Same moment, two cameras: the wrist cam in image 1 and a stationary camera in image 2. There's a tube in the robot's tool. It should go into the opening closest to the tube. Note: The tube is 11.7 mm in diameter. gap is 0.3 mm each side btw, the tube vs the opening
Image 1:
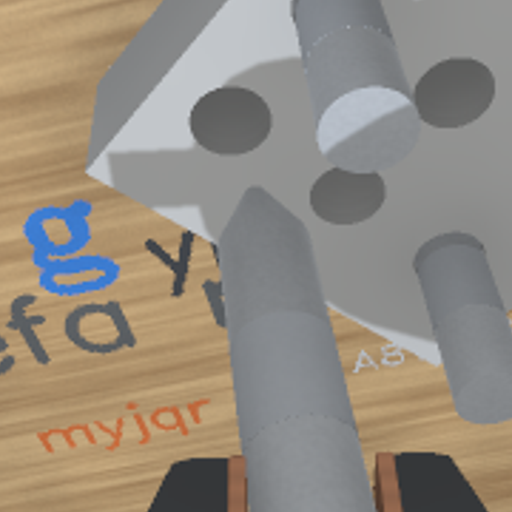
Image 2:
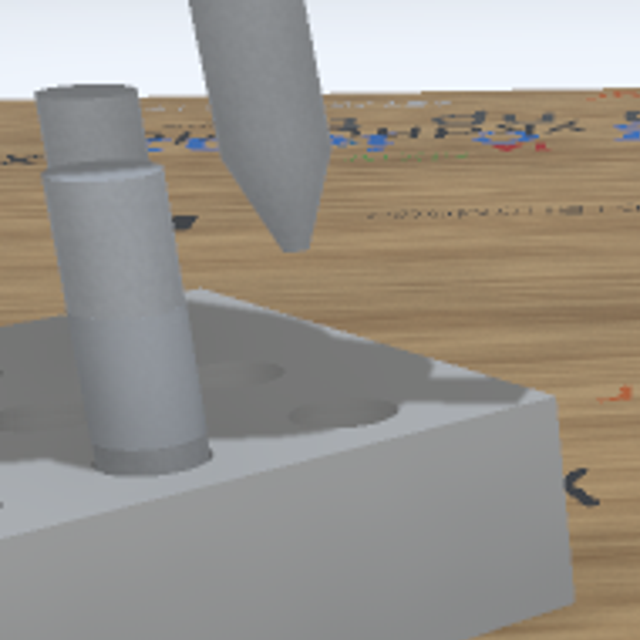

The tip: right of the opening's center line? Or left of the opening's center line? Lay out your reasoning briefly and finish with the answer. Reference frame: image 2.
Tip at (295, 249), opening at (343, 413)
Gap along the axis ≈ 19.0 mm
Pushed straight in, it lands at (319, 414)
Its miss has a component of 24.8 px left
Scale that way ≈ 9.06 px/mm
Offset = 24.8 / 9.06 = 2.7 mm
Answer: left

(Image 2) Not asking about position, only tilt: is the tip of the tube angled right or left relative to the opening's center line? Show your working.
Tip at (295, 249)
20 mm back along its center line: (259, 62)
If it were straight, that would be at (269, 62)
The difference has a component of 10.3 px left
At about 9.78 px/mm, that's 10.3 / 9.78 = 1.1 mm
Its back end leans asin(1.1 / 20) = 3° that way, so its tip points right
Answer: right
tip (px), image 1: (254, 194)
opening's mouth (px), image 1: (230, 122)
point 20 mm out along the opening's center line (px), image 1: (236, 205)
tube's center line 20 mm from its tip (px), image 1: (273, 299)
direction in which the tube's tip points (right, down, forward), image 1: [-0.12, -0.63, 0.76]
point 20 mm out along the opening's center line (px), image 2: (320, 238)
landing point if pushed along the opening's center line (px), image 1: (247, 116)
